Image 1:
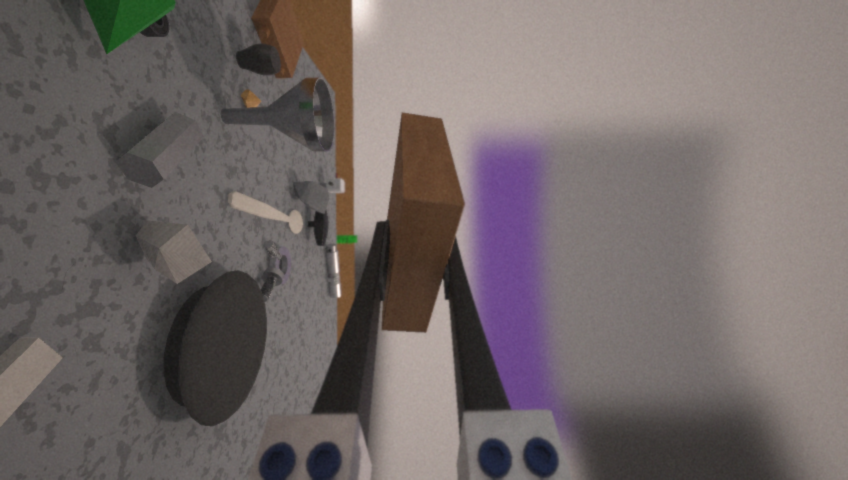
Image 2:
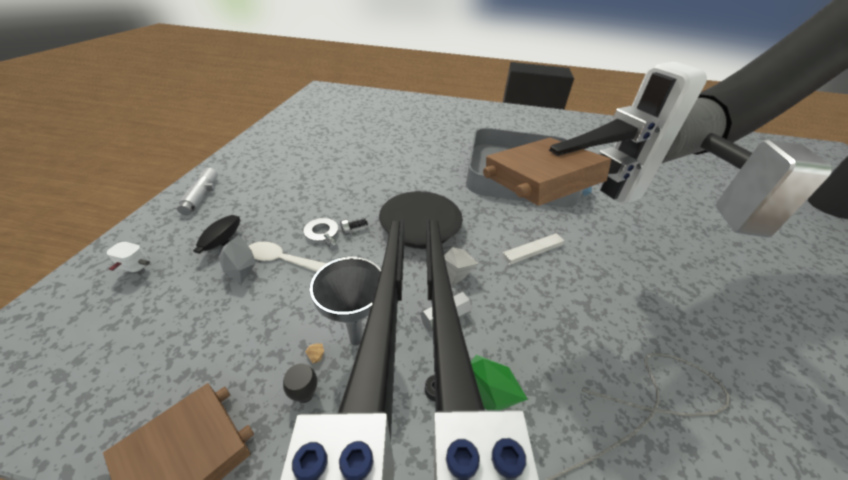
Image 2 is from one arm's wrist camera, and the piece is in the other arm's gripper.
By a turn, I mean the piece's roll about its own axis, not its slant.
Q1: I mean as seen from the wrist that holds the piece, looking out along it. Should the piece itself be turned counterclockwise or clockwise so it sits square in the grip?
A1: Counterclockwise

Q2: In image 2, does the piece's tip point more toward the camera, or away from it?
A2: Toward
